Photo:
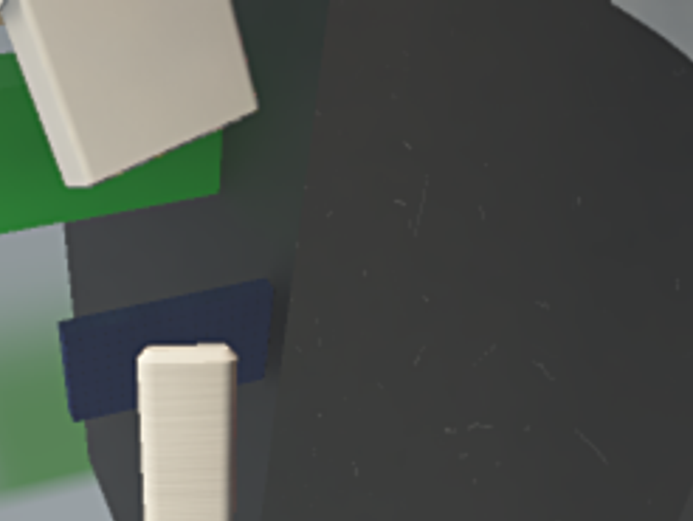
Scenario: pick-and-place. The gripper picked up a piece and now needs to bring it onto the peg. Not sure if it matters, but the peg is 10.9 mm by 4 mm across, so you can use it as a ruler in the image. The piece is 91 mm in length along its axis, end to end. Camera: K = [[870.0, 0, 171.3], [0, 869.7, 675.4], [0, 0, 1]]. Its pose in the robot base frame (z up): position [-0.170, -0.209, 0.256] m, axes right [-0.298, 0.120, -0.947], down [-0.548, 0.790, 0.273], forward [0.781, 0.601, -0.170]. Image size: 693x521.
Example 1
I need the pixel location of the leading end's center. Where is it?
[159, 151]
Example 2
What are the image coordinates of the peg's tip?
[187, 348]
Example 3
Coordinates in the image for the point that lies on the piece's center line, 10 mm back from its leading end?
[124, 42]
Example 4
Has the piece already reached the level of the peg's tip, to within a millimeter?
no
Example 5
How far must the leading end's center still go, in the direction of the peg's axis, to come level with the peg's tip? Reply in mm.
17.6 mm
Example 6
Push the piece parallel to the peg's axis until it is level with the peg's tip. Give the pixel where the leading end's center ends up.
[164, 323]
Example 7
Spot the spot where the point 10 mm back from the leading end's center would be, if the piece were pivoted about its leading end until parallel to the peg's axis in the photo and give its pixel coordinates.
[156, 35]
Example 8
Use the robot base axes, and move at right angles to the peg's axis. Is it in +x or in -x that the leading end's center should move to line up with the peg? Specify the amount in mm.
-x, 11.2 mm
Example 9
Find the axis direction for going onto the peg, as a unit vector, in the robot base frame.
[0.00, 0.99, 0.10]
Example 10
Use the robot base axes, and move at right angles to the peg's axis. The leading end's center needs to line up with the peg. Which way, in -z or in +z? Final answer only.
+z
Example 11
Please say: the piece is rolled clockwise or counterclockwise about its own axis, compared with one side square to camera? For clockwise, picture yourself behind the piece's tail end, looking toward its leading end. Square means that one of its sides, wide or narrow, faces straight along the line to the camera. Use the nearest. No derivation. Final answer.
counterclockwise
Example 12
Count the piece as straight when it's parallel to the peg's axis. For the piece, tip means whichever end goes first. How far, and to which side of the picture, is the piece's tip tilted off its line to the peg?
18.6° to the right
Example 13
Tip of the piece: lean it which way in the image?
Left
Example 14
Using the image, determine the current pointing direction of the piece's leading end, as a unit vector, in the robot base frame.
[-0.10, 0.97, -0.21]
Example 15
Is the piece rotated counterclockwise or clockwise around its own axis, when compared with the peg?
counterclockwise
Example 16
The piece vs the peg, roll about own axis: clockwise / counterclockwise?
counterclockwise
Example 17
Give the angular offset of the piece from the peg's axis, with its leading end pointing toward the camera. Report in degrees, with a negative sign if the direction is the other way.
0.1
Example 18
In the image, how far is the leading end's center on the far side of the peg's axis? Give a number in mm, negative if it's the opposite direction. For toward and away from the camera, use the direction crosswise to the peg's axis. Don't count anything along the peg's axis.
11.0
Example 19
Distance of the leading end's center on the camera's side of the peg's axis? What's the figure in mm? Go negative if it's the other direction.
-11.0
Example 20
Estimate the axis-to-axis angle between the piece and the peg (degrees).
18.6°
